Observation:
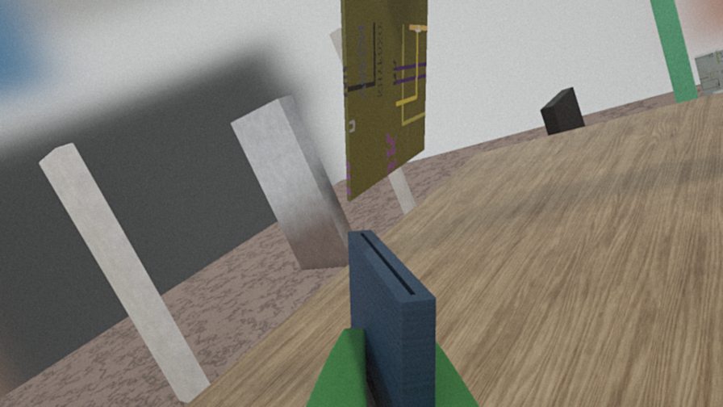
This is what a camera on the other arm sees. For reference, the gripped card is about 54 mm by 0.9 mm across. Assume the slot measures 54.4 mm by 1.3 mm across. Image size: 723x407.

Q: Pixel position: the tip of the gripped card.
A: [393, 171]
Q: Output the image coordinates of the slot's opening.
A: [382, 257]
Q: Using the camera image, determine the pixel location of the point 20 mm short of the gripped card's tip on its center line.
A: [393, 95]
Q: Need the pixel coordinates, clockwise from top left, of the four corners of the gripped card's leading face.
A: [349, 199], [420, 151], [423, 151], [353, 200]
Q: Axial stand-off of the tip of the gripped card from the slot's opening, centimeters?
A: 2.40 cm
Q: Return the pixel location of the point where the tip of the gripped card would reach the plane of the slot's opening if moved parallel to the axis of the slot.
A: [394, 256]
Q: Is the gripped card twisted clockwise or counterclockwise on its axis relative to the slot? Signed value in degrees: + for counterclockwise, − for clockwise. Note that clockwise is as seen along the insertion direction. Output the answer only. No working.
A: -37
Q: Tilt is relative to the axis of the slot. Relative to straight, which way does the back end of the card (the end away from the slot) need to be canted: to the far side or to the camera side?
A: Far side
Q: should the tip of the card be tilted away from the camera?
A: no
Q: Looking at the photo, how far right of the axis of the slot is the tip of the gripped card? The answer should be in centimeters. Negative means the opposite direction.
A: 0.33
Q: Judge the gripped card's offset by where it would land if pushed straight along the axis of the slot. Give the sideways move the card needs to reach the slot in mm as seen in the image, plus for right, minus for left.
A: -3.3 mm
